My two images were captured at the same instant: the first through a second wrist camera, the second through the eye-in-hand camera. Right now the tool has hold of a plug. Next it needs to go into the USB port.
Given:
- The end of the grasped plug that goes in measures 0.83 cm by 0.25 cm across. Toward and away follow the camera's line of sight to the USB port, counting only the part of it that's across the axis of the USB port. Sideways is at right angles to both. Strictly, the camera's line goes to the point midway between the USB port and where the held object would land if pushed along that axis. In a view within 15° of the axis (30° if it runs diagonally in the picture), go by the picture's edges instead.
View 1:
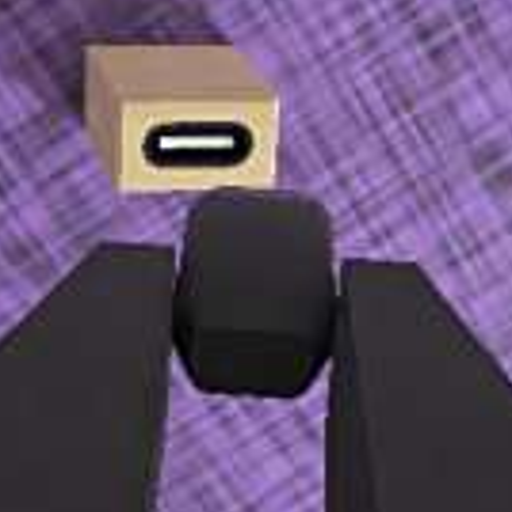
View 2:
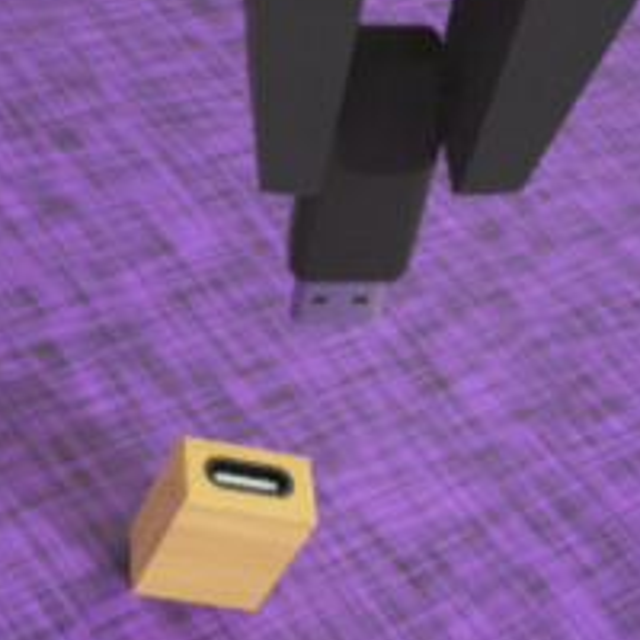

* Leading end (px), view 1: [260, 202]
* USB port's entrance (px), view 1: [198, 145]
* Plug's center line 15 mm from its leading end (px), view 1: [256, 276]
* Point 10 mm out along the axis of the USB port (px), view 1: [224, 183]
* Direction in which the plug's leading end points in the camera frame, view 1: [0.00, -0.40, 0.92]
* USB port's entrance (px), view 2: [249, 477]
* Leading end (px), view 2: [333, 316]
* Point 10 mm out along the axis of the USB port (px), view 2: [287, 415]
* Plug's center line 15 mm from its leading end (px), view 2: [361, 188]
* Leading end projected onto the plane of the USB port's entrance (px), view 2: [247, 457]
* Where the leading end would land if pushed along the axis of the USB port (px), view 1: [199, 117]

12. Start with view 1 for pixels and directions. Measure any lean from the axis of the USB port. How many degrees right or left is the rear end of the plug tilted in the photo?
15° left.

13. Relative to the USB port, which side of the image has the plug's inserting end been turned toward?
Right

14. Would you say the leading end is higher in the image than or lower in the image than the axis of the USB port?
Higher

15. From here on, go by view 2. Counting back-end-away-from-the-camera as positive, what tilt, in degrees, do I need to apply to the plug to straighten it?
7 degrees

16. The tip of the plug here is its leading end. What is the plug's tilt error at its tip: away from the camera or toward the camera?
The tip is off by 7° away from the camera.
